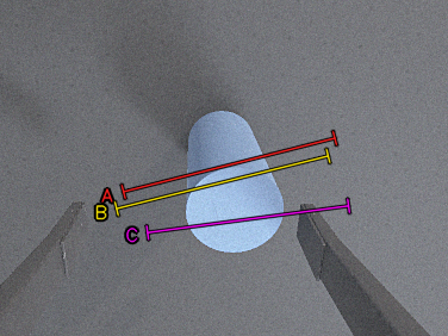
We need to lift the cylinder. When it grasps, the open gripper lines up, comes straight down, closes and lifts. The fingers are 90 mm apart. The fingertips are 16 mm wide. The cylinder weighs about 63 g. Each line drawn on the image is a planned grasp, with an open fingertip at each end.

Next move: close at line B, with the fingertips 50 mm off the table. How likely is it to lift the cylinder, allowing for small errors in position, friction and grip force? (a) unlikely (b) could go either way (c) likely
c
